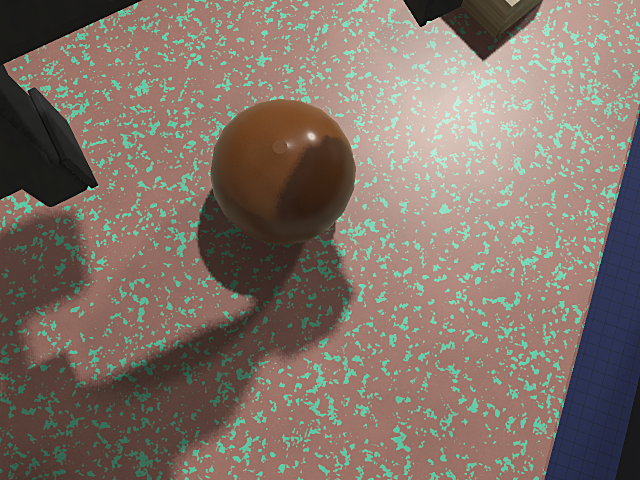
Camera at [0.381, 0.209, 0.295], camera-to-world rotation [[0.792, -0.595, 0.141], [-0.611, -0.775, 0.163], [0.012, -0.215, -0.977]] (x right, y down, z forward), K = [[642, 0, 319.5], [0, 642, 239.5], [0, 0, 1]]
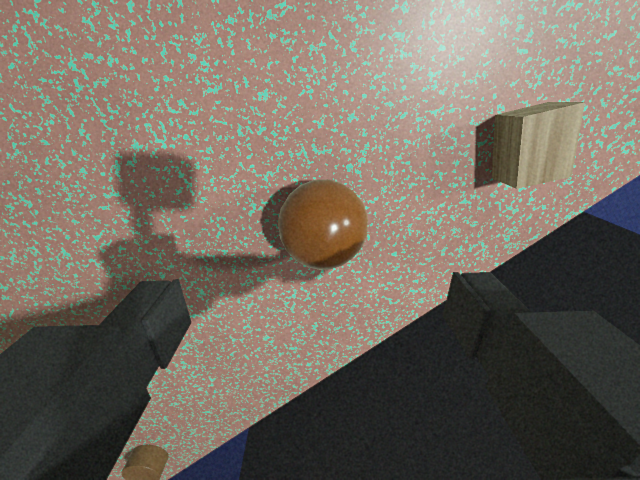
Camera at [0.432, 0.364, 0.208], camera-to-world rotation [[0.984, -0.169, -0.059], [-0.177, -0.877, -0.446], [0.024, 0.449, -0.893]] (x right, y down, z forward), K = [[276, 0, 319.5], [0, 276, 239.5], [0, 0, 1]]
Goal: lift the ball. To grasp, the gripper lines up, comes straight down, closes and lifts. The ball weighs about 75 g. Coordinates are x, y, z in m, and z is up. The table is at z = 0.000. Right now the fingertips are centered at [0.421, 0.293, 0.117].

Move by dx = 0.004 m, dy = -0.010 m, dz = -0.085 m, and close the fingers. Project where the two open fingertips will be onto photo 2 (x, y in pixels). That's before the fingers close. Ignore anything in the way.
[247, 232] and [400, 228]

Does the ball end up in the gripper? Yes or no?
Yes
